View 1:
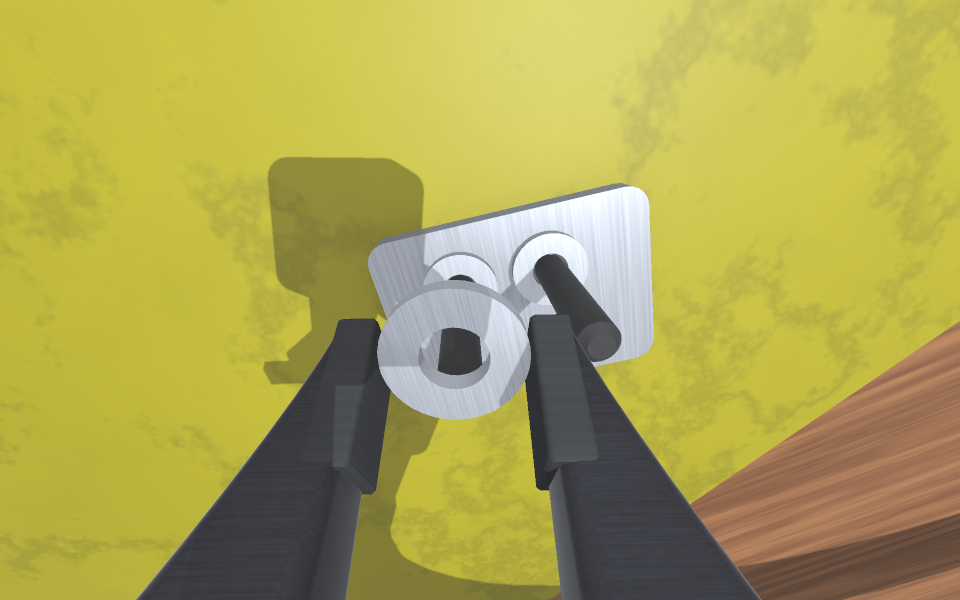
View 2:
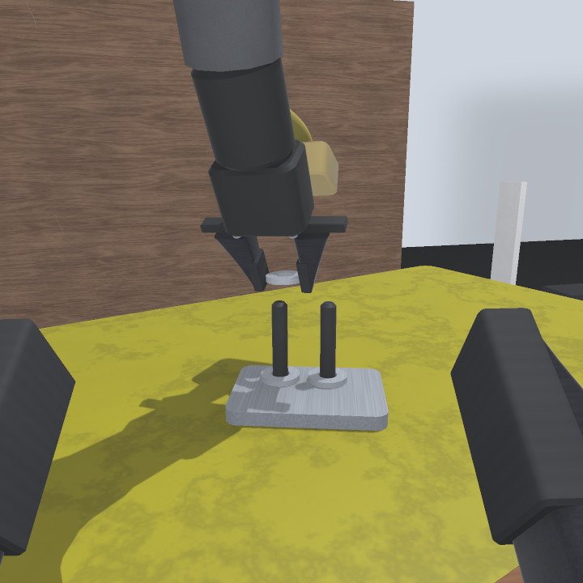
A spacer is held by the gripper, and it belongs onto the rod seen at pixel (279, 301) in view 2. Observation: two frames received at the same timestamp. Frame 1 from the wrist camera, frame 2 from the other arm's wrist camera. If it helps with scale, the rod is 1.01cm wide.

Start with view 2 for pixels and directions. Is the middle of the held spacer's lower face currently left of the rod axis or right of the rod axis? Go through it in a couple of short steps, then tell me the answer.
Leading end at (285, 280), rod at (279, 301)
Gap along the axis ≈ 10.5 mm
Pushed straight on, it lands at (285, 295)
Its miss has a component of 6.3 px right
Scale that way ≈ 1.54 px/mm
Offset = 6.3 / 1.54 = 4.1 mm
Answer: Right
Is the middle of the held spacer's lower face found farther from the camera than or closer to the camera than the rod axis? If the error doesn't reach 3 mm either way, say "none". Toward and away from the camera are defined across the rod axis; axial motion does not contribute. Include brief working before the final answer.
View 2: leading end at (285, 280), rod at (279, 301)
View 1: leading end at (455, 346), rod at (460, 377)
Let g be the gap along the axis, d the offset away from view 2's camera, and s the offset to the right in view 2
s ≈ 4.1 mm
In view 2 it looks 13.8 mm out along the axis: 0.96 g + 0.28 d = 13.8
In view 1 it looks -5.3 mm out along the axis: 0.59 g - 0.76 d - 0.28 s = -5.3
Solving: g = 10.4 mm, d = 13.6 mm
Answer: Farther
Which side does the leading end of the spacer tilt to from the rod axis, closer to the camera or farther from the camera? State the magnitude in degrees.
1° closer
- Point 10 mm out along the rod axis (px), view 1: (460, 408)
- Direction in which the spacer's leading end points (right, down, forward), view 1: [-0.01, -0.40, 0.91]
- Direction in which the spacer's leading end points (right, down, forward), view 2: [0.04, 0.97, 0.25]
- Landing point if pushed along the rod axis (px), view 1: (456, 319)
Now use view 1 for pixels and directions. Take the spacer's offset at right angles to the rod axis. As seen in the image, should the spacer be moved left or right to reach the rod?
Right
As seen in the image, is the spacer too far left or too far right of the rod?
Too far left
